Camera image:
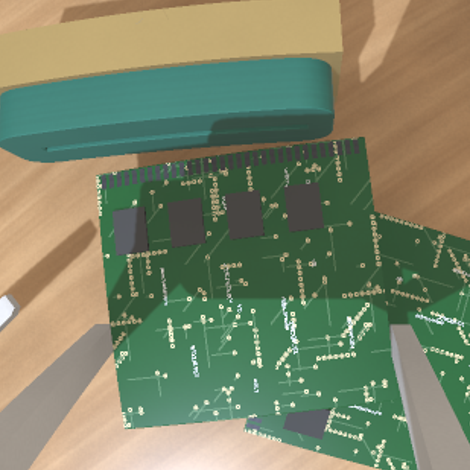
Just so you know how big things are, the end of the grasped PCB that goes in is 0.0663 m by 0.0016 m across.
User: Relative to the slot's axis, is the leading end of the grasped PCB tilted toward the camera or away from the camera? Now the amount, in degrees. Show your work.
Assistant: If it were straight, the grasped PCB would be seen about 76° from end-on
It's seen about 76° from end-on
Its tail end leans 76 - 76 = 0°
Answer: 0°
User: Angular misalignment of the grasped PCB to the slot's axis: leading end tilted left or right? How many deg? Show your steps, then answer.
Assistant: Leading end at (226, 154)
50 mm back along its center line: (250, 362)
If it were straight, that would be at (236, 363)
The difference has a component of 14.0 px right
At about 4.23 px/mm, that's 14.0 / 4.23 = 3.3 mm
Its tail end leans asin(3.3 / 50) = 4° that way, so its leading end points left
Answer: 4° left
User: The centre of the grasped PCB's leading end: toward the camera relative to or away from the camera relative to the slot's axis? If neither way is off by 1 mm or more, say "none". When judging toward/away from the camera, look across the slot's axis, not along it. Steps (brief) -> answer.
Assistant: Leading end at (226, 154), slot at (170, 136)
Gap along the axis ≈ 6.3 mm
Pushed straight in, it lands at (226, 129)
Its miss has a component of 4.6 px toward the camera
Scale that way ≈ 1.11 px/mm
Offset = 4.6 / 1.11 = 4.1 mm
Answer: toward
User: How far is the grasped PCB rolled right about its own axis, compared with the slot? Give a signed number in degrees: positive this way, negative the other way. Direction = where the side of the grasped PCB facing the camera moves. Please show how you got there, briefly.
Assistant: Across its leading end, its midline runs from (101, 174) to (359, 137)
Matched to the slot, that would run from (100, 174) to (359, 138)
So it's rolled about 1° left
Answer: -1
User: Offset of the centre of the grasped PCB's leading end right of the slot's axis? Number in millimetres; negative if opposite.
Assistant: 13.6
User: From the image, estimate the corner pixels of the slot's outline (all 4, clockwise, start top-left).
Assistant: (42, 148), (307, 124), (307, 128), (47, 151)
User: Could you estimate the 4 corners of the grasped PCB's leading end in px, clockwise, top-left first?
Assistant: (100, 174), (359, 136), (359, 138), (102, 175)
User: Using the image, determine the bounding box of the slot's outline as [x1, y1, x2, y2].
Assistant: [42, 124, 307, 151]
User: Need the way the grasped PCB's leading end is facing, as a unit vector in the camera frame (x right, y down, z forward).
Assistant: [-0.12, -0.99, 0.00]
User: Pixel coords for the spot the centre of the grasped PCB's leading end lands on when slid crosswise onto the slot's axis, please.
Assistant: (170, 160)
